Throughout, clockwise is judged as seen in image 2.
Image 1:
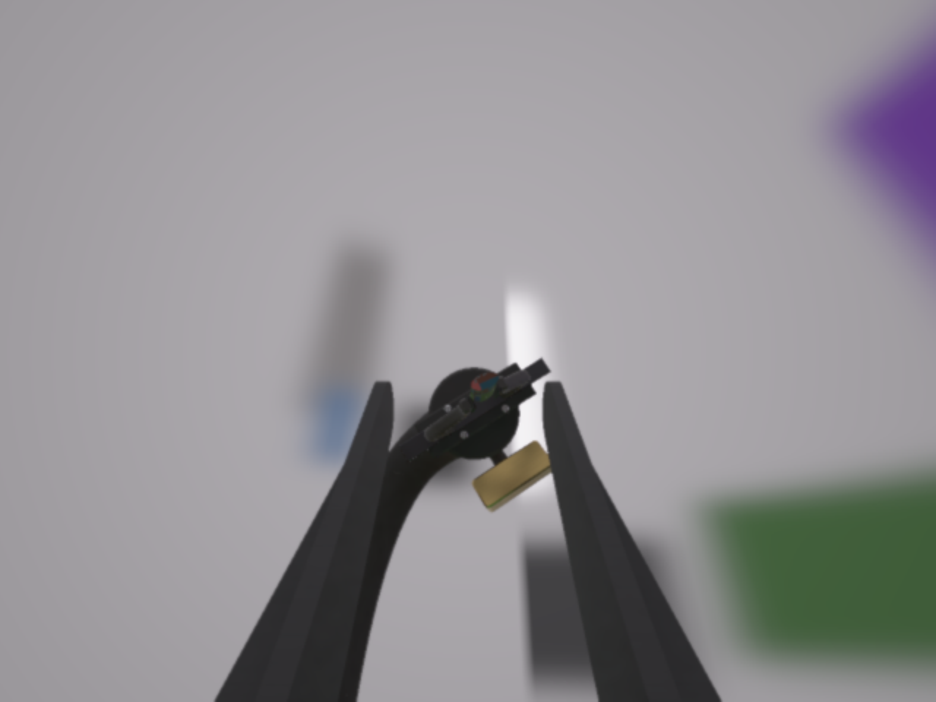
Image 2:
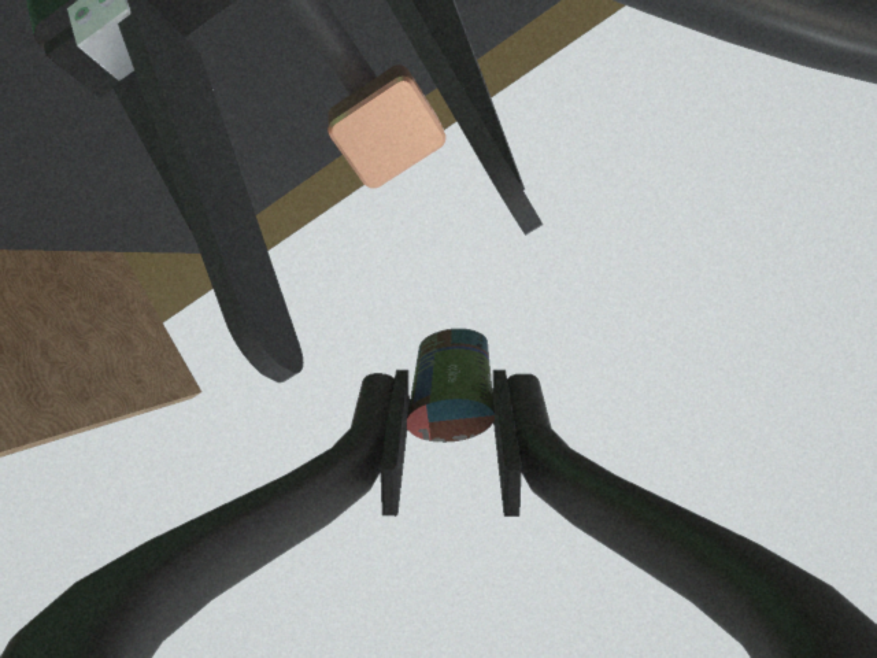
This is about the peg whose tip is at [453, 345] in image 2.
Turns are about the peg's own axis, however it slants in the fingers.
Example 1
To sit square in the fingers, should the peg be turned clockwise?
yes
